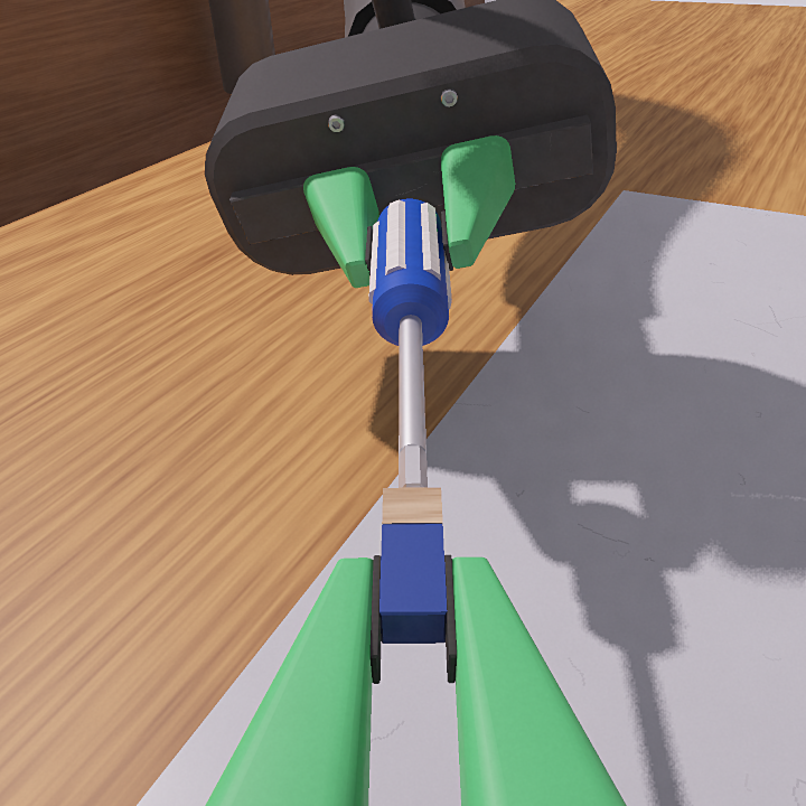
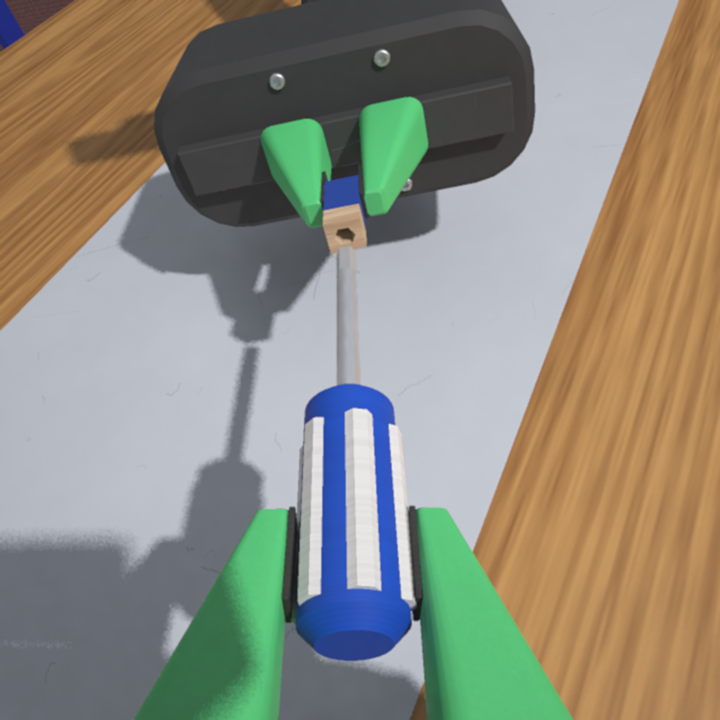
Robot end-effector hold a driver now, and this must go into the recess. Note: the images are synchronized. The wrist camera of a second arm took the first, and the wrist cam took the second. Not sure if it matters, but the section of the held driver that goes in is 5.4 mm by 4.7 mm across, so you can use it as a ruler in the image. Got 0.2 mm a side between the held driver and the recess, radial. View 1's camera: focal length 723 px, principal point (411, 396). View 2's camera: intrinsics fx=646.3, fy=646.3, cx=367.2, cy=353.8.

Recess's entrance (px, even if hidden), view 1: (412, 504)
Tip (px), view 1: (413, 493)
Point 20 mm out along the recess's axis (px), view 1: (411, 423)
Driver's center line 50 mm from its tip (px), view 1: (410, 331)
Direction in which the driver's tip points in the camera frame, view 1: [0.01, 0.66, -0.75]
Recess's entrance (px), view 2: (345, 236)
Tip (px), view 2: (346, 252)
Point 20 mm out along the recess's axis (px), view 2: (345, 281)
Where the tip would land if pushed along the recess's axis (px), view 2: (346, 243)
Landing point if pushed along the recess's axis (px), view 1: (413, 512)

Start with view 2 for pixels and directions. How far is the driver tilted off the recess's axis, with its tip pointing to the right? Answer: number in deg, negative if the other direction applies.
-0.6

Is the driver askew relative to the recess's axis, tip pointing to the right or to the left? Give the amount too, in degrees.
Left, 0.6 deg

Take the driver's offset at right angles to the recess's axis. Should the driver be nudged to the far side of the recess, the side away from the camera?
No

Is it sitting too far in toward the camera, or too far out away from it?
Too far out away from it

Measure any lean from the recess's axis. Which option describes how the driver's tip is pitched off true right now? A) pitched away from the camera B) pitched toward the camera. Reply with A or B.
B

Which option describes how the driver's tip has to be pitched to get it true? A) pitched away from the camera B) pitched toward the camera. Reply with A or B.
A

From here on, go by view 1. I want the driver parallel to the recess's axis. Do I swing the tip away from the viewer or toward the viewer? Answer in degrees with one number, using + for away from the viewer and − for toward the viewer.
2.0

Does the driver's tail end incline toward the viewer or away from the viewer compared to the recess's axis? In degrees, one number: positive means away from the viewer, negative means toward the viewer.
2.0

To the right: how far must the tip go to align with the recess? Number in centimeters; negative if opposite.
-0.02

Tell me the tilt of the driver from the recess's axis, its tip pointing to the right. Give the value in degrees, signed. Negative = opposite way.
0.2

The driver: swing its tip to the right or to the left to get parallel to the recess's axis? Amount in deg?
Left, 0.2 deg
